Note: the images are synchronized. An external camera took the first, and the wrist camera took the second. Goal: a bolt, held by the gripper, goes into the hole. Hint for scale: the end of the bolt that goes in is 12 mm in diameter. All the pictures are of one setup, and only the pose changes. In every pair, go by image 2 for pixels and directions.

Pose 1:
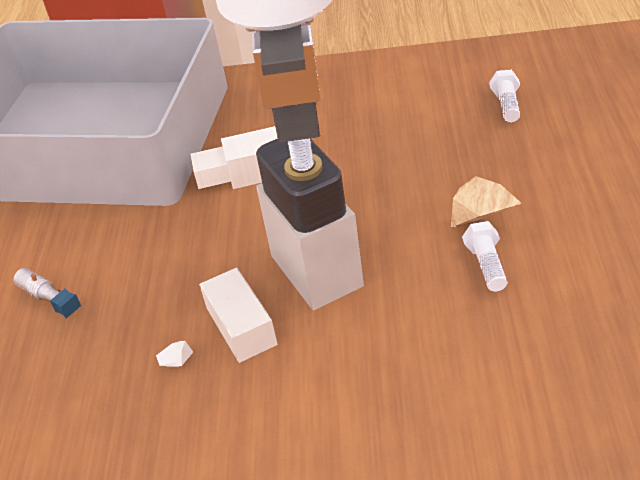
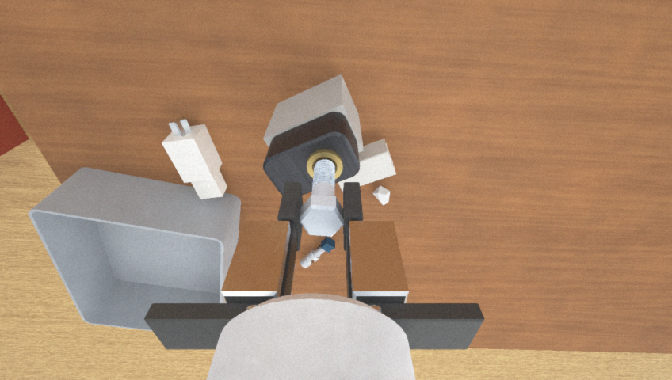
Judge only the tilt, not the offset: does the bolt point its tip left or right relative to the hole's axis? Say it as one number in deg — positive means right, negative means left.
0
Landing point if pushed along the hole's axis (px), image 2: [324, 167]
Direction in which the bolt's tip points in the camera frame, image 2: [0.00, -0.62, 0.79]
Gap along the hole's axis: 0.1 mm

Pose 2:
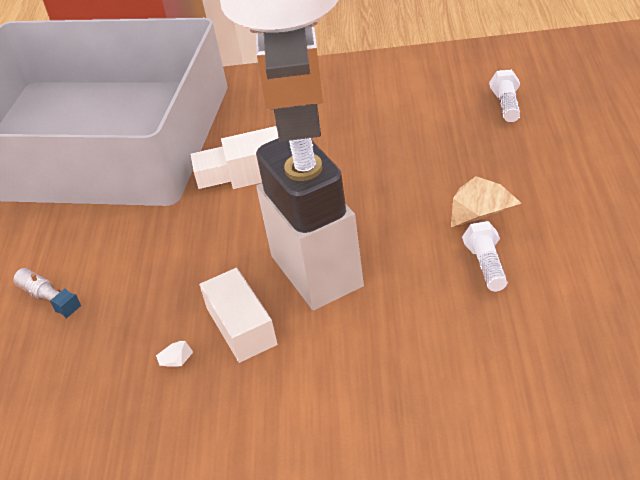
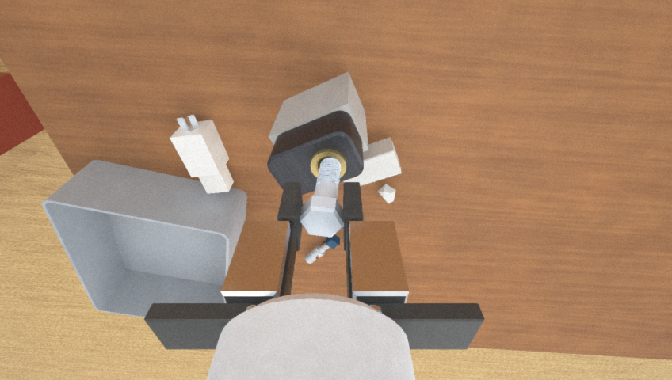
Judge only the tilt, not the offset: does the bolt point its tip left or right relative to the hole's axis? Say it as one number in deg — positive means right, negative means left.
3
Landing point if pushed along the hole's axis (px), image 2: [330, 165]
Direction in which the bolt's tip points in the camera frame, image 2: [0.09, -0.65, 0.76]
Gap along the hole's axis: 0.5 mm

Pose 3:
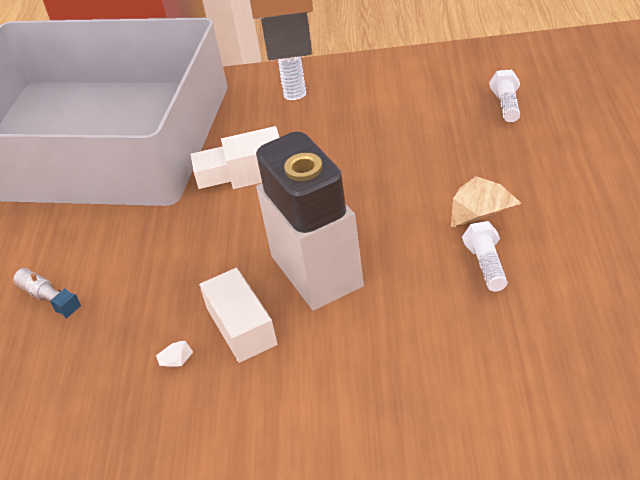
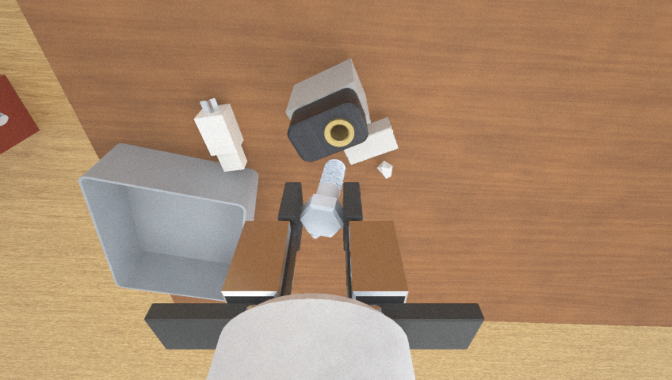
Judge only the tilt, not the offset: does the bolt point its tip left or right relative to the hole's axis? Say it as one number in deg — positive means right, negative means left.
8
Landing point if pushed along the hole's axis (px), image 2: [335, 131]
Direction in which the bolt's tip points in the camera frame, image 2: [0.15, -0.62, 0.77]
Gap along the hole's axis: 43.3 mm

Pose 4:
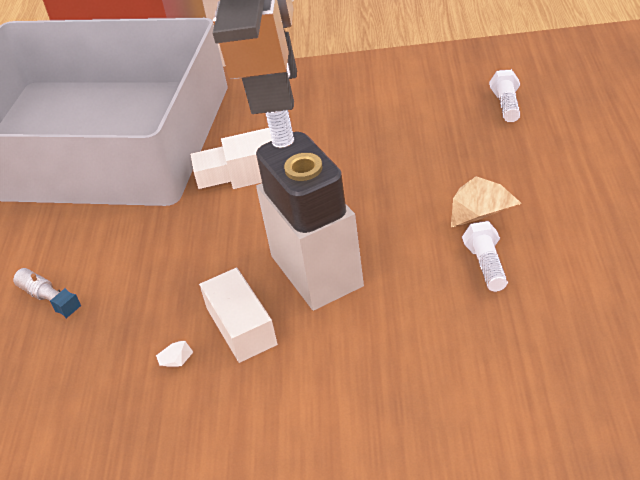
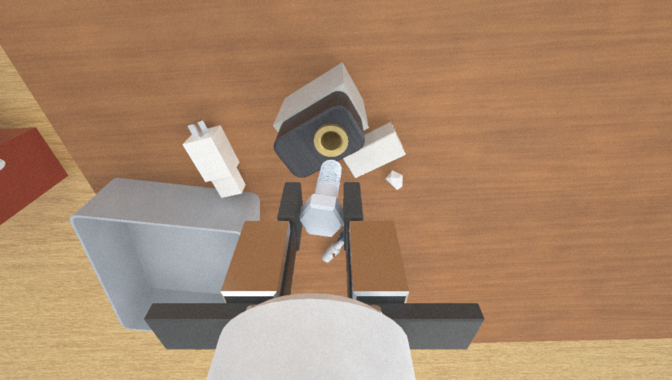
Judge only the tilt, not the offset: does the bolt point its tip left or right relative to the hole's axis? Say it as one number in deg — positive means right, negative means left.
5
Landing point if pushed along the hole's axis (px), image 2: [331, 154]
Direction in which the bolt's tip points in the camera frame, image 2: [0.10, -0.61, 0.79]
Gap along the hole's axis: 16.6 mm

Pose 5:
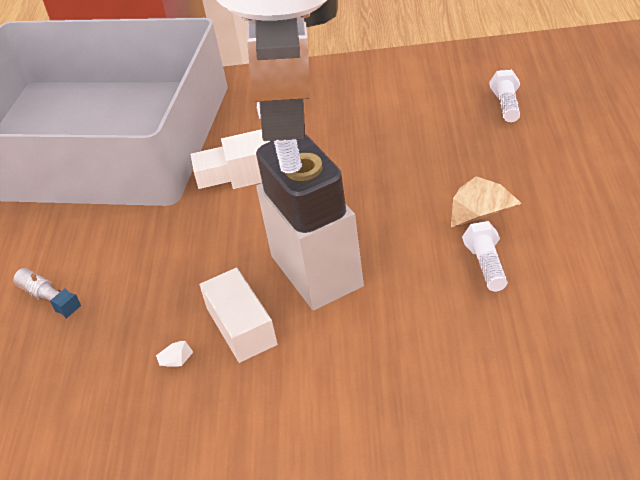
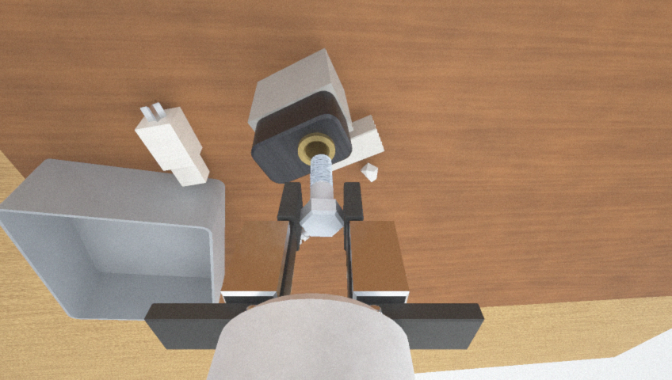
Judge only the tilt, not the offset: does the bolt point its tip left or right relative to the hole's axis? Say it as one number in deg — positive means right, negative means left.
2
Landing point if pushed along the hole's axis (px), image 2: [321, 160]
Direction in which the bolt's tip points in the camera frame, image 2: [-0.05, -0.72, 0.70]
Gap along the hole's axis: 1.1 mm

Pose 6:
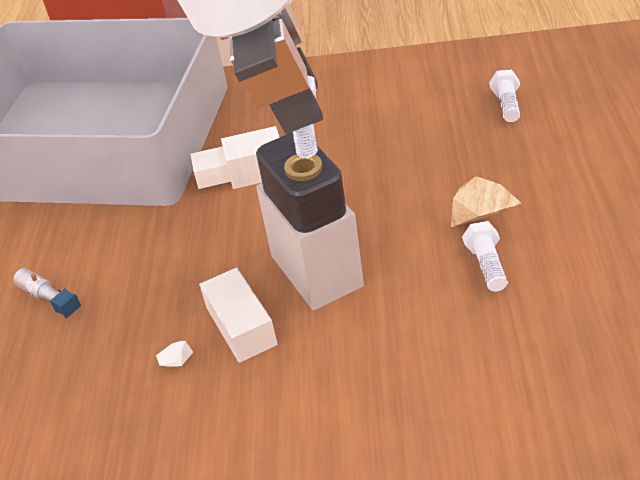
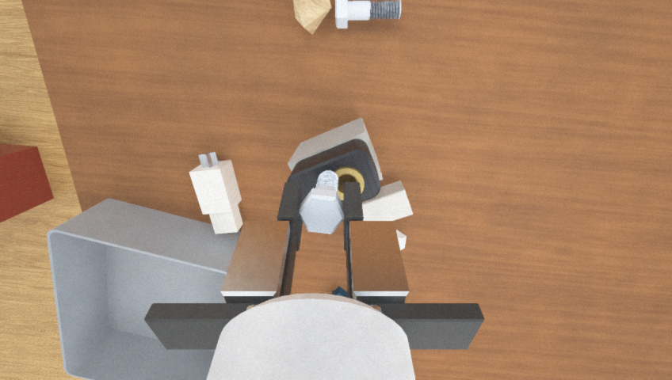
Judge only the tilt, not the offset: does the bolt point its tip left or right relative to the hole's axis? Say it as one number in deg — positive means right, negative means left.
0
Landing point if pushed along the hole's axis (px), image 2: [328, 179]
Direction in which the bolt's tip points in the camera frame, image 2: [0.05, -0.39, 0.92]
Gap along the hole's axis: 0.2 mm
